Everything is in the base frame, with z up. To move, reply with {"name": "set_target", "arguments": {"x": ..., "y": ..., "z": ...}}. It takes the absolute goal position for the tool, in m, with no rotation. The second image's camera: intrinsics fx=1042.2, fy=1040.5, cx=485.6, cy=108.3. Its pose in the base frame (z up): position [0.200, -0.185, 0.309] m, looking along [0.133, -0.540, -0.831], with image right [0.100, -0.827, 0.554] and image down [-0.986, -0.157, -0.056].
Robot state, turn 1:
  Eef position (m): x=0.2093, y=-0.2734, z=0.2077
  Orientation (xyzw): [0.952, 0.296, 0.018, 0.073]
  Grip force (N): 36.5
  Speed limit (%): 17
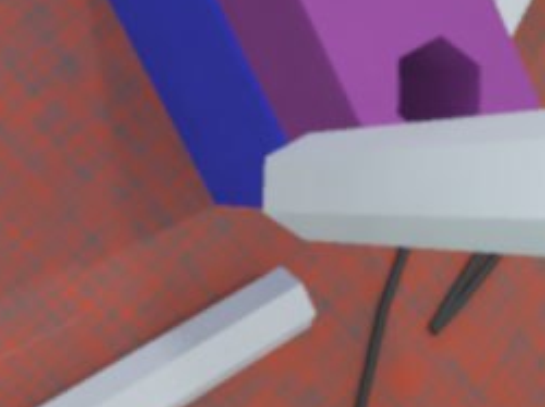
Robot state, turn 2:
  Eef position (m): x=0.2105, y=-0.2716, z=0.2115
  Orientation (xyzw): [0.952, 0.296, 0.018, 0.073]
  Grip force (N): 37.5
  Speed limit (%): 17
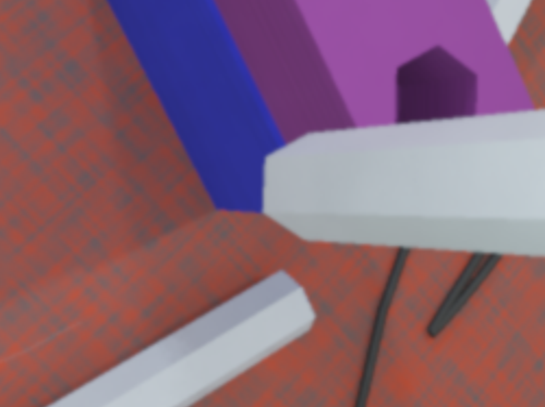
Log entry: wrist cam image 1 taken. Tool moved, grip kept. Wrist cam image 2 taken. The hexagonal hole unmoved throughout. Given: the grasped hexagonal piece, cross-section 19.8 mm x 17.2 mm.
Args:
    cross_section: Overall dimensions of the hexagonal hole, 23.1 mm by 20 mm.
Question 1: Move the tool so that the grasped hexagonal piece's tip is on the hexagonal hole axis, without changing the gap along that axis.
{"name": "set_target", "arguments": {"x": 0.2327, "y": -0.3017, "z": 0.2115}}

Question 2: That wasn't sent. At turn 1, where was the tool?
x=0.2093, y=-0.2734, z=0.2077
